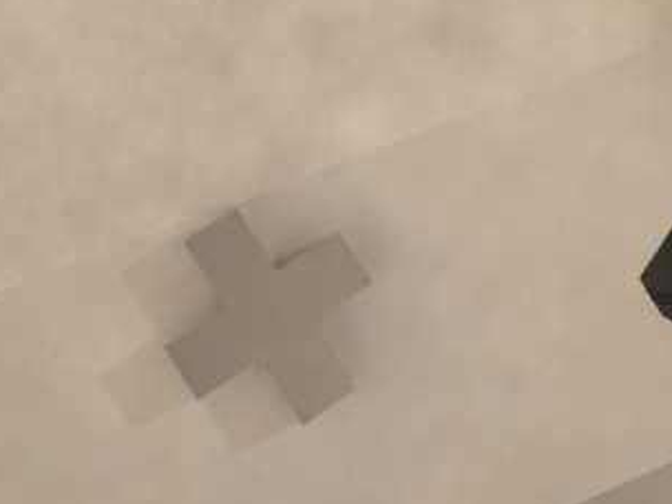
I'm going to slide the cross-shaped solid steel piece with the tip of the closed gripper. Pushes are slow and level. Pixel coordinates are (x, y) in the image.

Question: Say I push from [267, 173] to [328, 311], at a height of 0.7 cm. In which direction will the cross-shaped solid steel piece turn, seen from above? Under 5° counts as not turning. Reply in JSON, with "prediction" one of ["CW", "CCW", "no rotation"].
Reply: {"prediction": "CW"}
